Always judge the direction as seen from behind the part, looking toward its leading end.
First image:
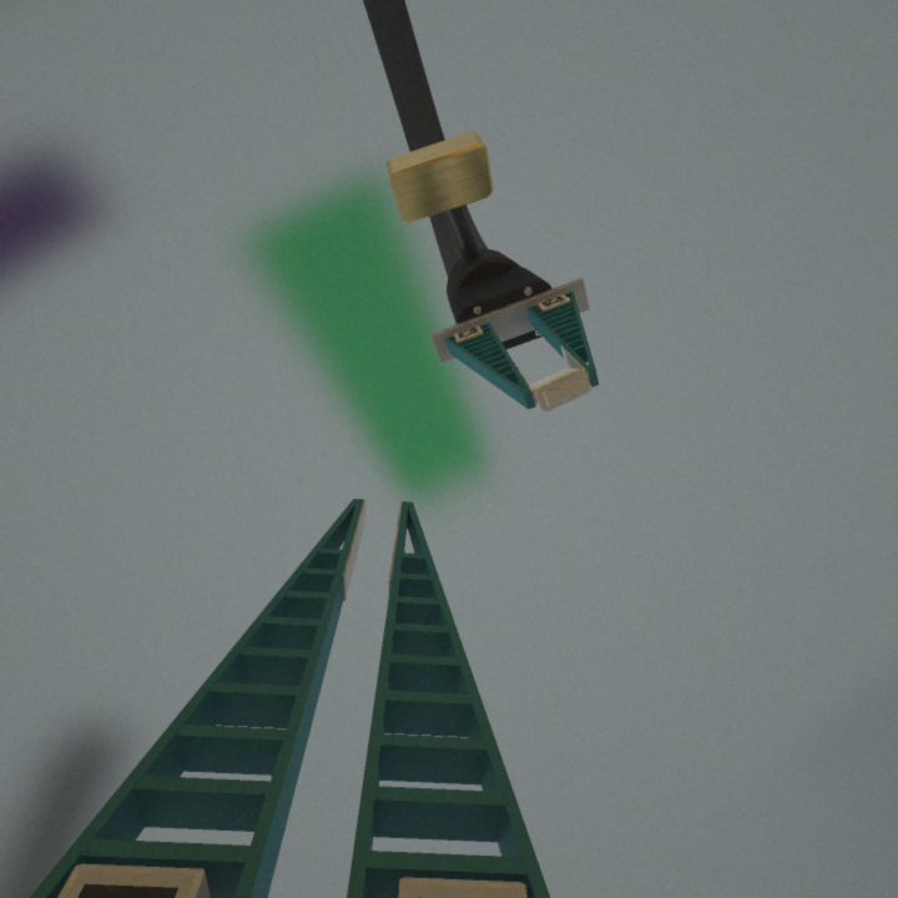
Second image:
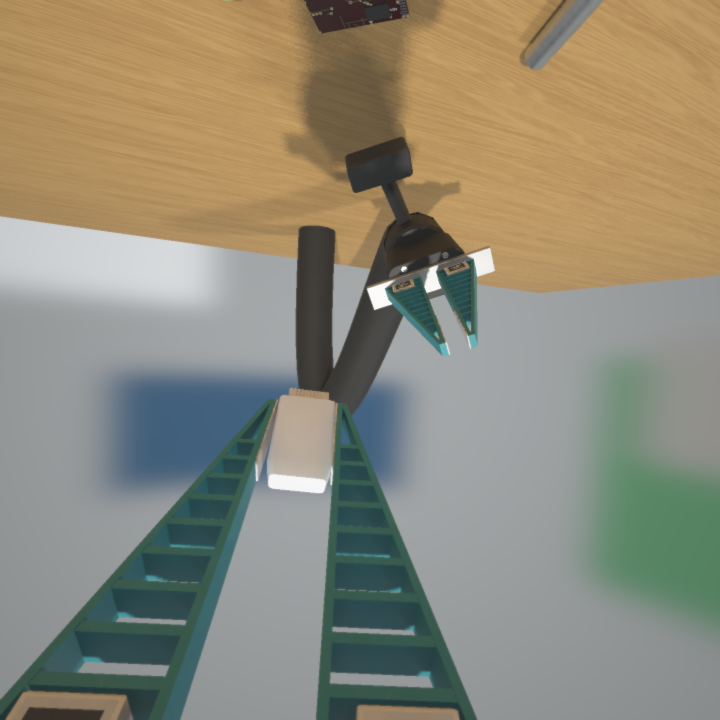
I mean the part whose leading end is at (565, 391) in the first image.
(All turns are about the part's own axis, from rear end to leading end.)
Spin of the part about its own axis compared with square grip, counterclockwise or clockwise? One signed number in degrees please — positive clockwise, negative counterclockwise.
6
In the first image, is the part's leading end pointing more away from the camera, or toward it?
toward
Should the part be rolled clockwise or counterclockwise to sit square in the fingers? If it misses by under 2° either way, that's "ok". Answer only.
counterclockwise
